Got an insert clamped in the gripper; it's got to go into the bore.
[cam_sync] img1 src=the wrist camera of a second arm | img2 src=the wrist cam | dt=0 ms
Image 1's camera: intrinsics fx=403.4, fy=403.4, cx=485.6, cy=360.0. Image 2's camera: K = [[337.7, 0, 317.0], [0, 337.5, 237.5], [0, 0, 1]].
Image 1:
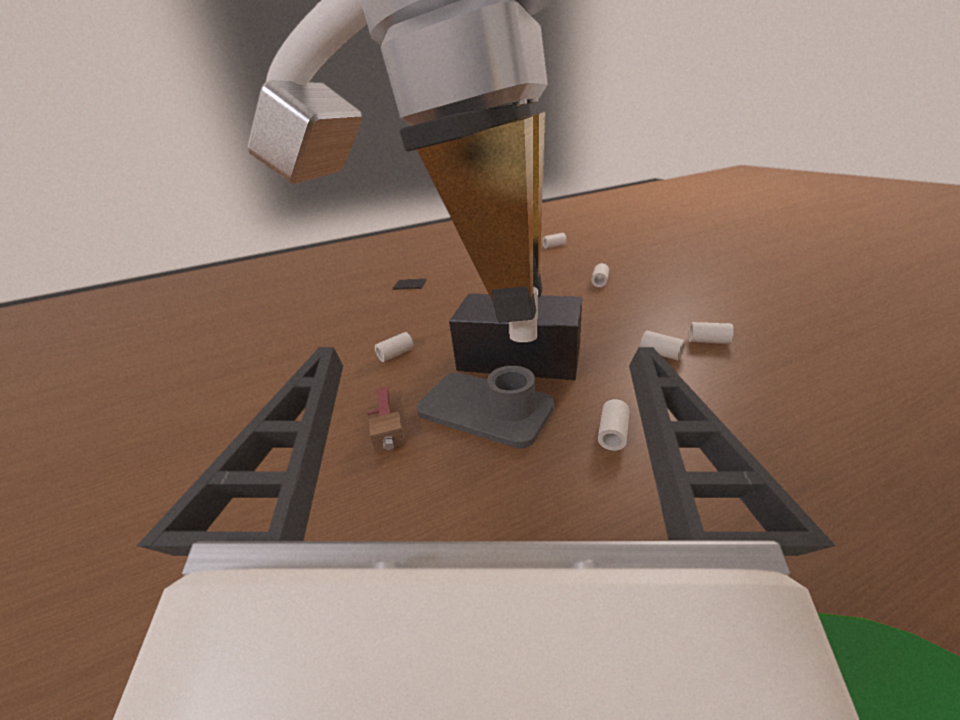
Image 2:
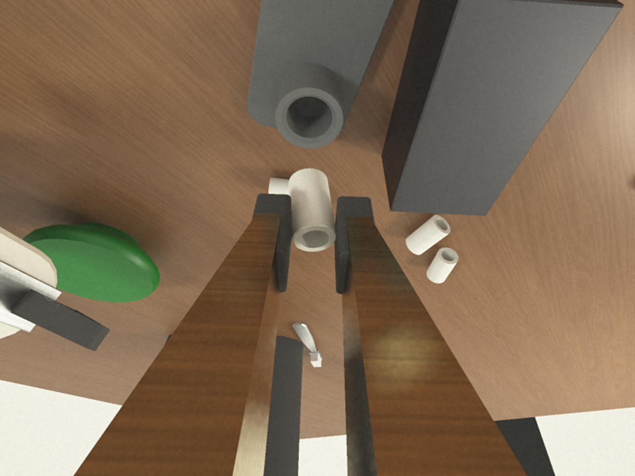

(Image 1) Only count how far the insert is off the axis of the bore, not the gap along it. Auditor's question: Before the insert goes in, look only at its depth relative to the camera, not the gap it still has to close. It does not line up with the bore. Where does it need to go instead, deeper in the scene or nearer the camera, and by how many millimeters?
Deeper in the scene, 1 mm
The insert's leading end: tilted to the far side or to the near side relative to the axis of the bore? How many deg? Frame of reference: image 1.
Near side, 6°
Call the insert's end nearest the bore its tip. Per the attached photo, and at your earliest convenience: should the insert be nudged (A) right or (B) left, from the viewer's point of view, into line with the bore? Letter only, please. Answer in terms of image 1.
B
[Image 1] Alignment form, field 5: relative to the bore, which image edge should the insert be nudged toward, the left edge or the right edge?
Left edge
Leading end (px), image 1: [523, 336]
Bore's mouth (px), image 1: [510, 378]
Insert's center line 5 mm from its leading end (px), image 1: [523, 327]
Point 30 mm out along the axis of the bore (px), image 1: [507, 333]
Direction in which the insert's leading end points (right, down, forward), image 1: [0.04, 0.89, 0.45]
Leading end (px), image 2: [308, 183]
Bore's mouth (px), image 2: [309, 120]
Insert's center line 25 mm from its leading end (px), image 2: [314, 237]
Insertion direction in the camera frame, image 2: [0.02, -0.78, 0.62]
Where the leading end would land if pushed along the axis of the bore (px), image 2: [310, 137]
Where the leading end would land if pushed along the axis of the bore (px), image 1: [525, 379]
